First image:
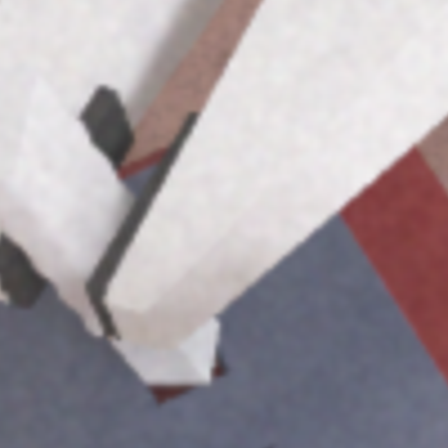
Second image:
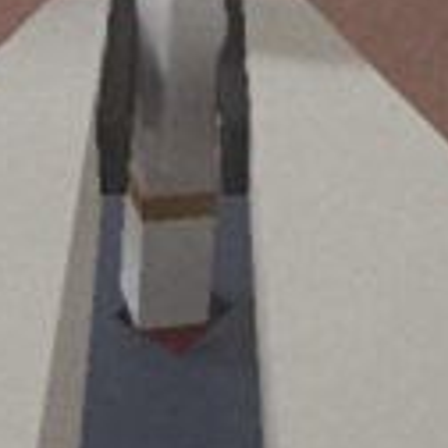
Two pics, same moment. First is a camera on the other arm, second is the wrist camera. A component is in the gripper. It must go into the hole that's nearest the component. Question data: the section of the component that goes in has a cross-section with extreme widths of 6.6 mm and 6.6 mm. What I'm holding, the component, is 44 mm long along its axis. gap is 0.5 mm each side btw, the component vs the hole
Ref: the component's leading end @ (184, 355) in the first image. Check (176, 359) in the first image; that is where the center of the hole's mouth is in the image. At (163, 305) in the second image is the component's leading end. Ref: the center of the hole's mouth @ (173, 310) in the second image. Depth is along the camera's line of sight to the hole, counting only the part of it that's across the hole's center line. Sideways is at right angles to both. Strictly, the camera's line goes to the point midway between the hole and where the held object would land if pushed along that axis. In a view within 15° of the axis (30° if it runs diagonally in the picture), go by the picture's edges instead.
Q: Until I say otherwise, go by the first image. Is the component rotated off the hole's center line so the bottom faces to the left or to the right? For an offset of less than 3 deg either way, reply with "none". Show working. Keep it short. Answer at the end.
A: Bottom at (184, 355)
30 mm back along its center line: (67, 208)
If it were straight, that would be at (113, 172)
The difference has a component of 55.7 px to the left
At about 11.6 px/mm, that's 55.7 / 11.6 = 4.8 mm
Its top leans asin(4.8 / 30) = 9° that way, so its bottom points to the right
Final answer: Right
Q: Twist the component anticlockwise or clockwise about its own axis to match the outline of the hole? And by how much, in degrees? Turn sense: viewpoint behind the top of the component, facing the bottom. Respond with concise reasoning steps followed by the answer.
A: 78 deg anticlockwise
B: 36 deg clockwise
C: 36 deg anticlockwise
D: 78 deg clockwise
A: Across its bottom, its midline runs from (153, 354) to (215, 355)
Matched to the hole, that would run from (155, 372) to (212, 338)
So it's rolled about 36° clockwise
Final answer: C
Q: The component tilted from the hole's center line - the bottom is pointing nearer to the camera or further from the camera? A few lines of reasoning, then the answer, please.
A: Bottom at (184, 355)
30 mm back along its center line: (67, 208)
If it were straight, that would be at (113, 172)
The difference has a component of 15.1 px nearer to the camera
At about 8.97 px/mm, that's 15.1 / 8.97 = 1.7 mm
Its top leans asin(1.7 / 30) = 3° that way, so its bottom points further from the camera
Final answer: Further
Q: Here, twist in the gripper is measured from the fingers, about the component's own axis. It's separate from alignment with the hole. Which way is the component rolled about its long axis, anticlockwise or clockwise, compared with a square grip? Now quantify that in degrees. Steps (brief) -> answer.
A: Across its bottom, its midline runs from (153, 354) to (215, 355)
Square in the fingers, that would run from (156, 346) to (212, 363)
So it's rolled about 16° anticlockwise
Final answer: Anticlockwise, 16 deg
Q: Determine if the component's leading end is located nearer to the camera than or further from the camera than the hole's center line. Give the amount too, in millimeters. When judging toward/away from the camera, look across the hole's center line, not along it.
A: Nearer, 0.4 mm
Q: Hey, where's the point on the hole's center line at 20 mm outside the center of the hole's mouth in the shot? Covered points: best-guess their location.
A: (131, 244)
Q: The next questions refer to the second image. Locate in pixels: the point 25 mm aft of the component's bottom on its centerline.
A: (177, 53)
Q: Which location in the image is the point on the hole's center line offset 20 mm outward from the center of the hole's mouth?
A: (167, 131)
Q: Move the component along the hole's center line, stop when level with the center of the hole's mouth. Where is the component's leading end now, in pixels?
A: (163, 313)
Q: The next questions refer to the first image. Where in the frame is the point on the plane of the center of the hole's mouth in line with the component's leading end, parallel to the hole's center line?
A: (186, 359)
